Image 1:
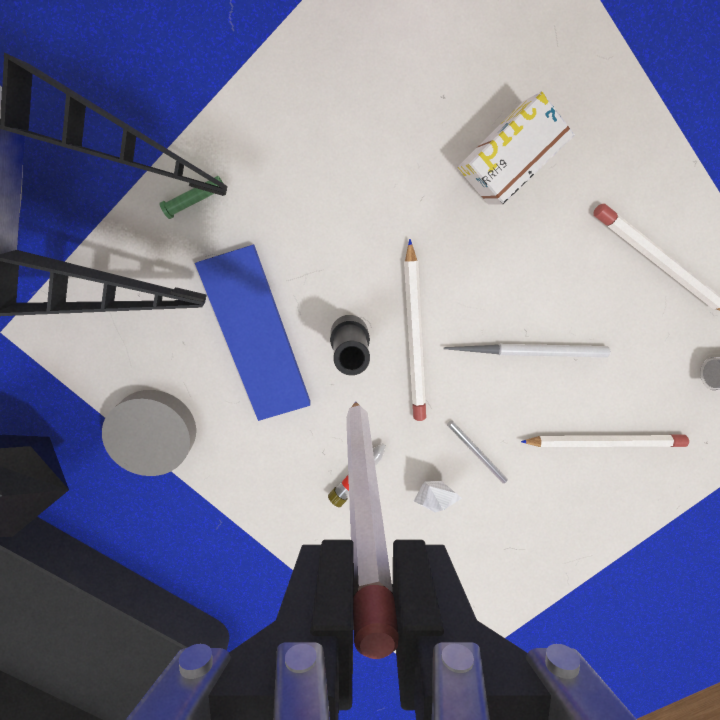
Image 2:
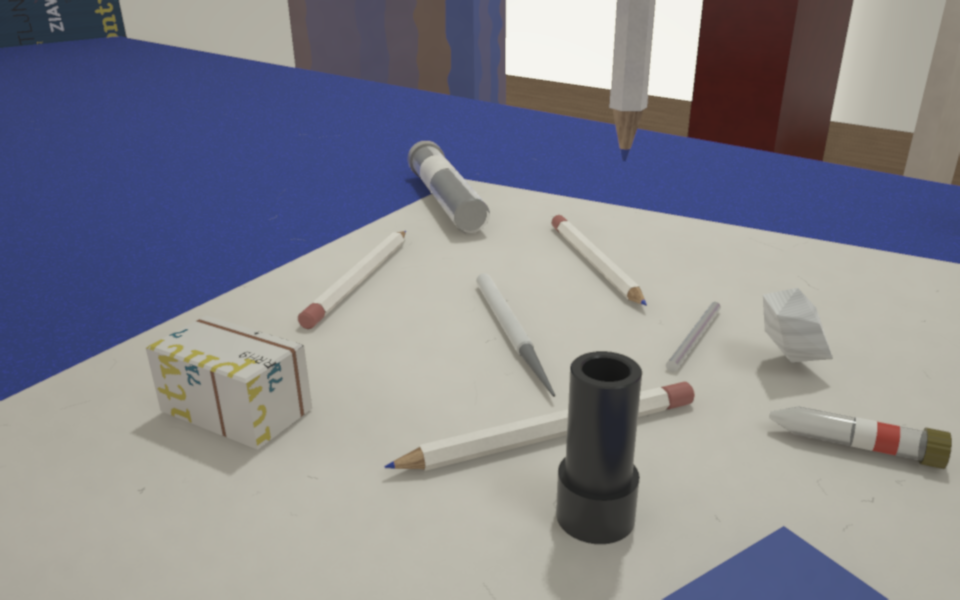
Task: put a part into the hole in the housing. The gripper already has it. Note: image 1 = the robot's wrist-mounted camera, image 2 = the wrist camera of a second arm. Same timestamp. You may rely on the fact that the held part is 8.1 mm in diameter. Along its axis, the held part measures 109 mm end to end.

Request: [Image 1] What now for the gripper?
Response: It's lined up and straight, so push it straight in.
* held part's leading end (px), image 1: [355, 402]
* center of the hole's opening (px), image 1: [351, 358]
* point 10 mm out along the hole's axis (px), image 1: [352, 364]
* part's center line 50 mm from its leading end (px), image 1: [361, 469]
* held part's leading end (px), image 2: [624, 160]
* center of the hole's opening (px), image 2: [606, 368]
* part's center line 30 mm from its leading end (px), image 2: [634, 18]
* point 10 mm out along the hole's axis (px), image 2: [608, 333]
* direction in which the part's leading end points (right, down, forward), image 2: [0.01, 0.90, 0.44]
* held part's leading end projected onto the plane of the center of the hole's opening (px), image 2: [608, 368]
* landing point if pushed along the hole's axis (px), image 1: [351, 359]
